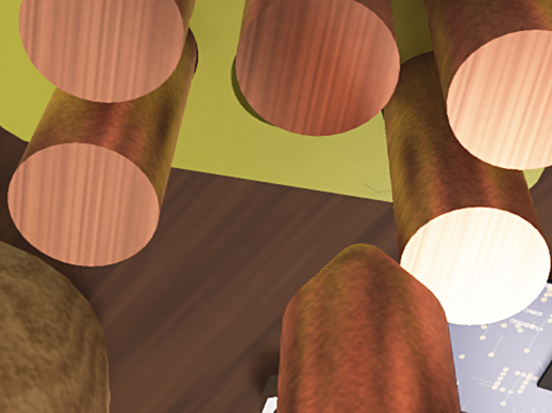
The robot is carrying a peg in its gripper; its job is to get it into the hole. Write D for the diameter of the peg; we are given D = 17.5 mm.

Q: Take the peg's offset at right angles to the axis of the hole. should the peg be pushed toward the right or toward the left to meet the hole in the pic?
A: toward the left
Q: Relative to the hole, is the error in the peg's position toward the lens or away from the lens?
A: Away from the lens
